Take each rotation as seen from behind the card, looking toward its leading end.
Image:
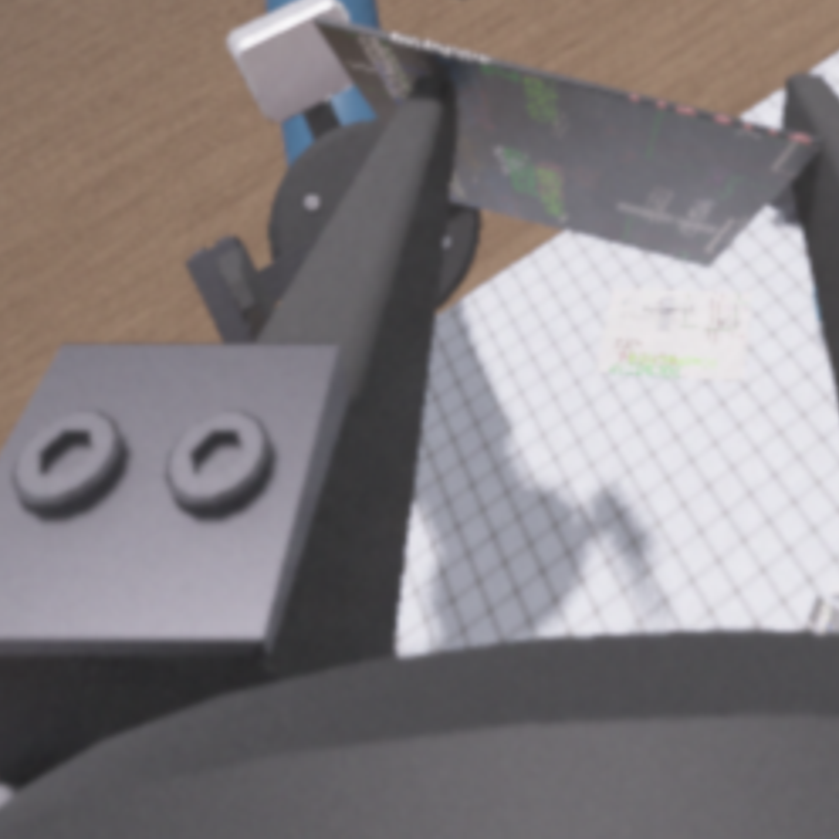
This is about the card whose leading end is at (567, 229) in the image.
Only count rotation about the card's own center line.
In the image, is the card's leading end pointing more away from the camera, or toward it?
away
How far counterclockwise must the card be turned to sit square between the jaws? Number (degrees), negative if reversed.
14
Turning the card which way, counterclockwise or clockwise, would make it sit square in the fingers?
counterclockwise
